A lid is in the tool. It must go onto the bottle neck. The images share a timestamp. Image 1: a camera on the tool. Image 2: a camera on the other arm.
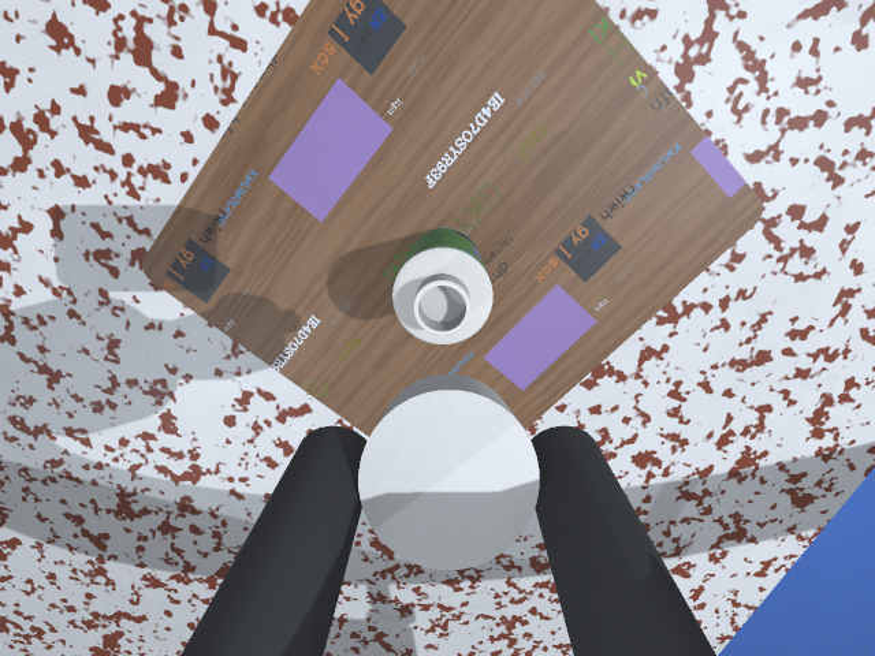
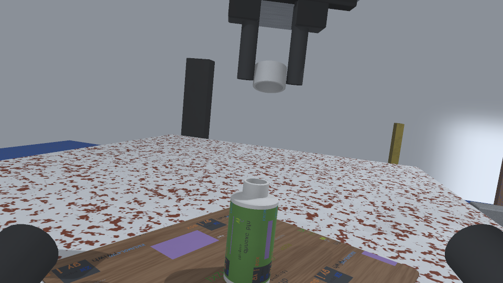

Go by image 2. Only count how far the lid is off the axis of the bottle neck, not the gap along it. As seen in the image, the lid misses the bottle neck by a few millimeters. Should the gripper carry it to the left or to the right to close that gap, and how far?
To the left, 2.4 mm

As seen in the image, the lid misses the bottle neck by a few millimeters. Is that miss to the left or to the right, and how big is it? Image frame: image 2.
To the right, 2.4 mm

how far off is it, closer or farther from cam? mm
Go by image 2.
closer, 1.6 mm

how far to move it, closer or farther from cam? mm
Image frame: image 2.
farther, 1.6 mm

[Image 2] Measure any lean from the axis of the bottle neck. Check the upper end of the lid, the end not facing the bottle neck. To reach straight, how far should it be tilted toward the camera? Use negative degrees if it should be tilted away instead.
18.8°

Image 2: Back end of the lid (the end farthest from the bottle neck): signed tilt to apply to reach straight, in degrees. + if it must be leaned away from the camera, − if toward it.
-18.8°

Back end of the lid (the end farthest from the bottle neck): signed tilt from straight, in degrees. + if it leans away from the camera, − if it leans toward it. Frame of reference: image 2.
18.8°
